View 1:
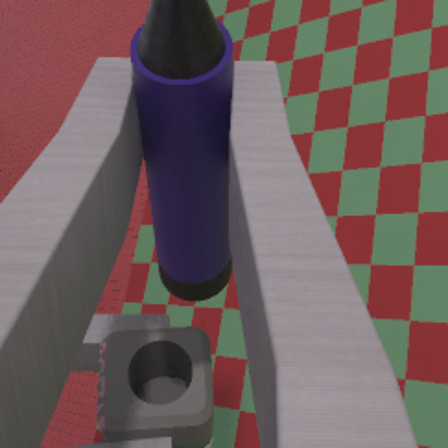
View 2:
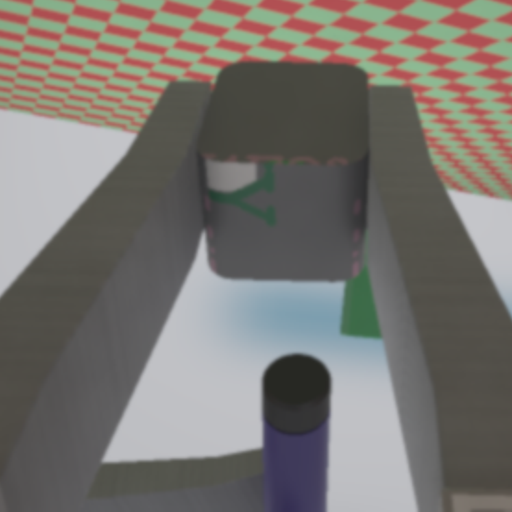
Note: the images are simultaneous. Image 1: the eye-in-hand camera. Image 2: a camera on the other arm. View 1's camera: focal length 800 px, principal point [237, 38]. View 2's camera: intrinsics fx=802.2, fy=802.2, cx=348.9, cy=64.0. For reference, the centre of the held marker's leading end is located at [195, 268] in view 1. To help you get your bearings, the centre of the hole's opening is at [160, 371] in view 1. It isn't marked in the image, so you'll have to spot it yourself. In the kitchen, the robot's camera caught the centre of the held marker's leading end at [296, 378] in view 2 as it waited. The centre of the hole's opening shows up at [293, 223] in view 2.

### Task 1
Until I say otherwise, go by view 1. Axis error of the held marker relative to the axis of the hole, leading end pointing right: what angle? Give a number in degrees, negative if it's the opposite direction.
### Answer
2

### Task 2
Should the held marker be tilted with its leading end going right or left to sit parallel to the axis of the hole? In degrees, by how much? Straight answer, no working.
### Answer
2 degrees left

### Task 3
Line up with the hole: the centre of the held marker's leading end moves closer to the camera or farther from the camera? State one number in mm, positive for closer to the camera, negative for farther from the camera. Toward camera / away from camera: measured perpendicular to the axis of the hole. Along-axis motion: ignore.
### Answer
-1

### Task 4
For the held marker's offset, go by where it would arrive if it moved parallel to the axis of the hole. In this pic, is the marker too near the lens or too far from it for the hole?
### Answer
Too near

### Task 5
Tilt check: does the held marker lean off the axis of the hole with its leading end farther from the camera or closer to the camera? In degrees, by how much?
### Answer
1 degree farther
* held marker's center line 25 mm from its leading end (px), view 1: [192, 212]
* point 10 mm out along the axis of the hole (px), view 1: [159, 357]
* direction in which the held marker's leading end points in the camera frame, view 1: [-0.01, 0.70, 0.72]
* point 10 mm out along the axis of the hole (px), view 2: [293, 259]
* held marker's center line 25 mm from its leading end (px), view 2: [296, 443]
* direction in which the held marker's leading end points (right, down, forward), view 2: [0.04, -0.88, -0.47]
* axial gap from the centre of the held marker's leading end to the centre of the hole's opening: 60 mm
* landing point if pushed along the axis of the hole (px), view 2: [292, 190]
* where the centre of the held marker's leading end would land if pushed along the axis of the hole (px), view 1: [195, 372]
